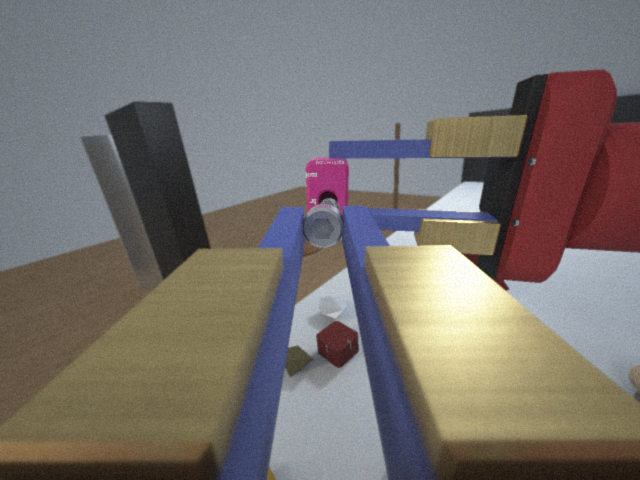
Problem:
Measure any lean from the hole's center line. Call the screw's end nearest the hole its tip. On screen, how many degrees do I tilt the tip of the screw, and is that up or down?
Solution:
2°, up
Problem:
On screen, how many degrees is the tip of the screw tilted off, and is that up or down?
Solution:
2°, down
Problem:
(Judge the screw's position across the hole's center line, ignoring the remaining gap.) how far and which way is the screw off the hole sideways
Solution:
1.4 mm right
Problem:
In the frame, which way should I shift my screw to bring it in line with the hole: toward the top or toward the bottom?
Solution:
top
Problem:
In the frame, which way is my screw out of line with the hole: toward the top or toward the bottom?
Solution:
bottom
